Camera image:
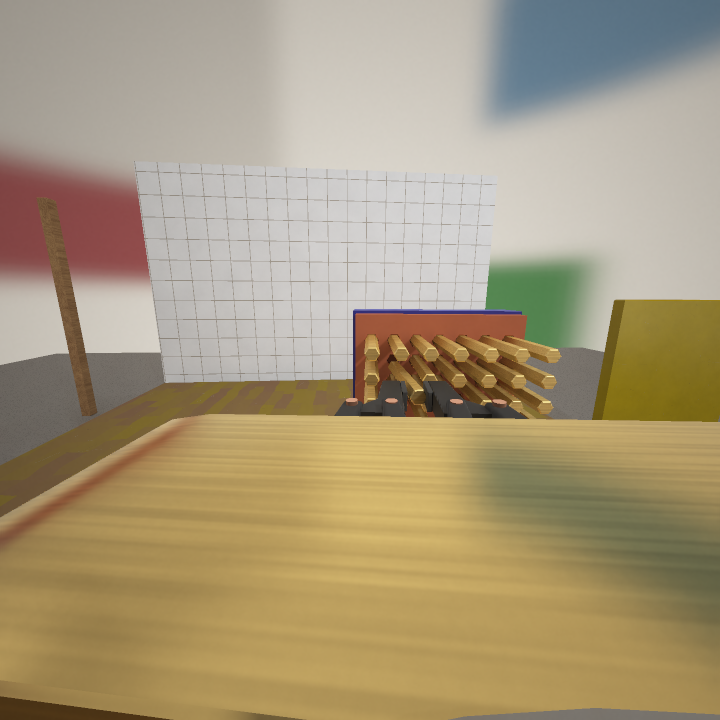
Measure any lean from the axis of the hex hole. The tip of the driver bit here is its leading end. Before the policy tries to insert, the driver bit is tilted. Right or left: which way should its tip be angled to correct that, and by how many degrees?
Right, 6 degrees
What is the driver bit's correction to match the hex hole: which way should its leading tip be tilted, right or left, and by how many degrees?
Right, 6 degrees
